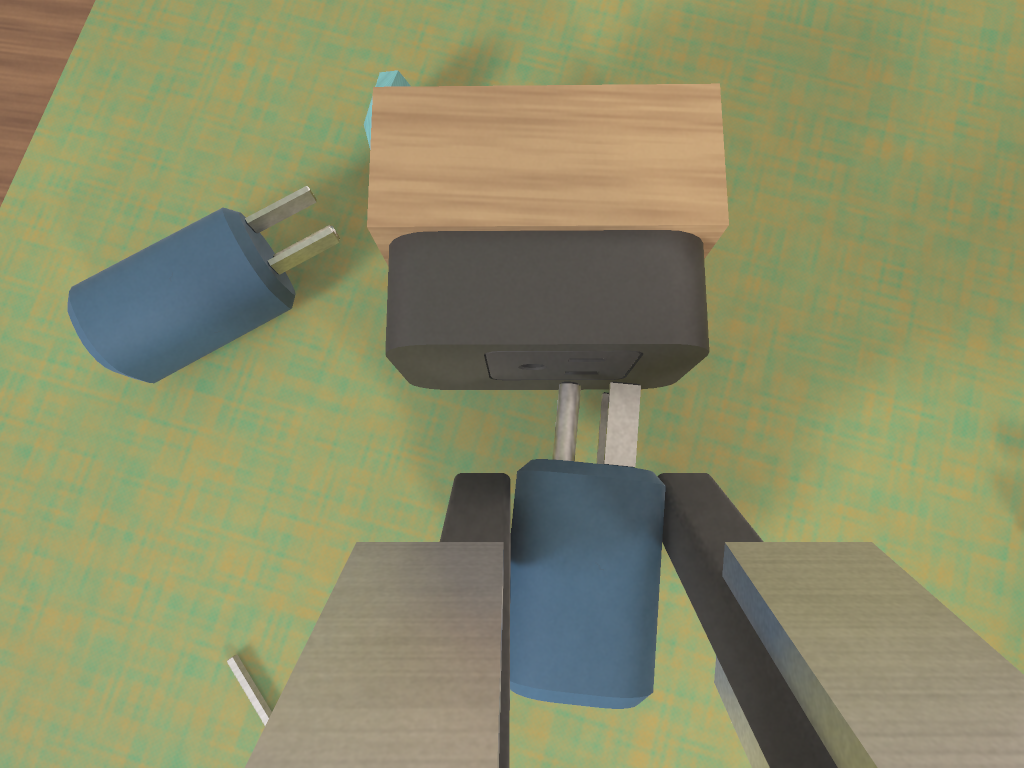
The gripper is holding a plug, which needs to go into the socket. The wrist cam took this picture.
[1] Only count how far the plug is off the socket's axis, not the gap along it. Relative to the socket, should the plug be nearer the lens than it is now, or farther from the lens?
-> Nearer
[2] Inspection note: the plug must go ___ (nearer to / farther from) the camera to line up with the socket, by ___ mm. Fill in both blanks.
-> Nearer to, 5.5 mm
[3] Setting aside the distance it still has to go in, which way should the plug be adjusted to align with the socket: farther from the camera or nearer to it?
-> Nearer
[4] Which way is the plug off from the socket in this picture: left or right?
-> right
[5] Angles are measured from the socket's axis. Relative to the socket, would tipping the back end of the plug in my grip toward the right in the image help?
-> Yes
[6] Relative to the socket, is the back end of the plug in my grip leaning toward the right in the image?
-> No
